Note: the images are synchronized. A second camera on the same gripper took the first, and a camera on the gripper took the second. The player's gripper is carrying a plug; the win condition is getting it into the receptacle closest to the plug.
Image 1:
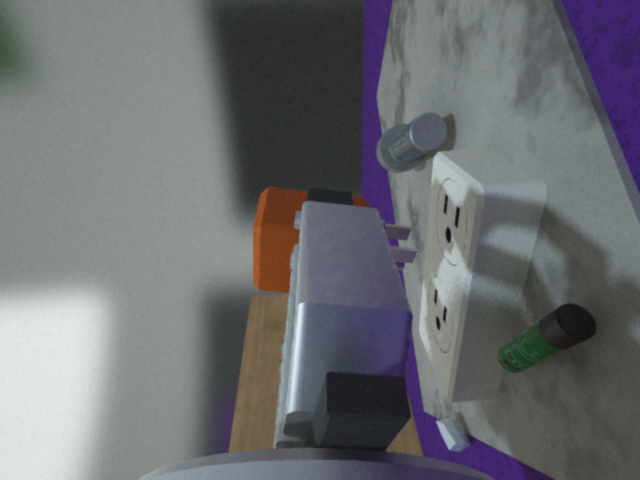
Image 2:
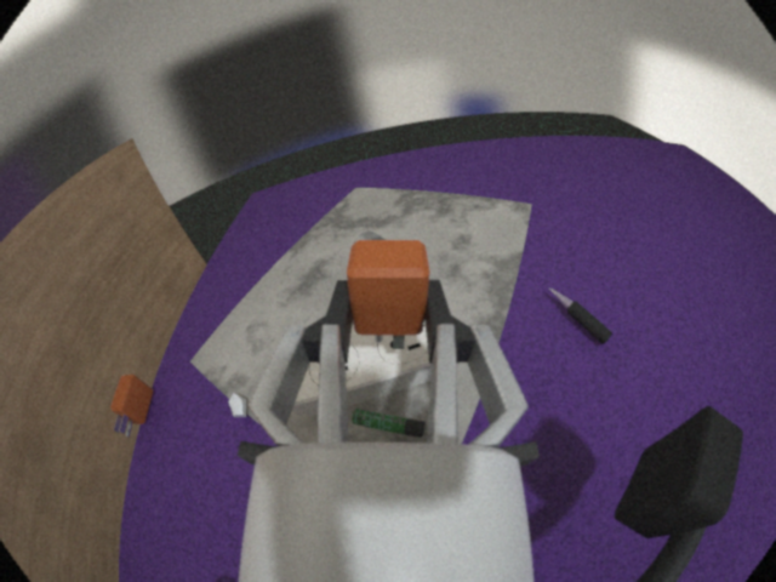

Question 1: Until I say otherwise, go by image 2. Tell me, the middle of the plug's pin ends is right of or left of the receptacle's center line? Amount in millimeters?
8.0 mm left
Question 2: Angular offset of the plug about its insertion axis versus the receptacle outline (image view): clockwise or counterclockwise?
clockwise
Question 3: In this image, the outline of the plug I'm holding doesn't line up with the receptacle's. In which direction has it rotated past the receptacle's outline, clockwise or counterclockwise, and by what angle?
Clockwise, 14°.
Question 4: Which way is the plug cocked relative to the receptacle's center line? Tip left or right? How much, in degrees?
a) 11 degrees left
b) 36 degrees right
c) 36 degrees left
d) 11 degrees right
a
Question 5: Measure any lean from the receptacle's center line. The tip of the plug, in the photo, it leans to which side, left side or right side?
left
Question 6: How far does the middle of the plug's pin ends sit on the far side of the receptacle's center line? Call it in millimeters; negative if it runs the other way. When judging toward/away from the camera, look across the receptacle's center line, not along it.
-8.8
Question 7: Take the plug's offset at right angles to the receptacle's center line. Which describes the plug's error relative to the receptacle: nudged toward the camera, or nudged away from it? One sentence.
It's nudged toward the camera.
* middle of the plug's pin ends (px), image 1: x=408, y=253
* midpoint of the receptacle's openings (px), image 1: x=449, y=222
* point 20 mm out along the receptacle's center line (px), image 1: x=400, y=225
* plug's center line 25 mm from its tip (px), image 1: x=346, y=247
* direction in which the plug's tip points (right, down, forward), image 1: [0.99, 0.10, 0.08]
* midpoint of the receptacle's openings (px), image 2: x=403, y=341
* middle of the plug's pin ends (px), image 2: x=389, y=339
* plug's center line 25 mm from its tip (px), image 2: x=388, y=309
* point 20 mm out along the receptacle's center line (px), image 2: x=398, y=322
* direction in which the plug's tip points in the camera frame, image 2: [0.01, 0.74, 0.68]
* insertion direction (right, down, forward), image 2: [0.20, 0.68, 0.70]
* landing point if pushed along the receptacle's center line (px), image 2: x=395, y=356
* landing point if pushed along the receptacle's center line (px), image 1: x=455, y=250
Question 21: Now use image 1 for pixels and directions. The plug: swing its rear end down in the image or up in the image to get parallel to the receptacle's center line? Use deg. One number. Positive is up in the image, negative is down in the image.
-10
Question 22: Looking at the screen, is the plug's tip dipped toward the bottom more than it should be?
Yes
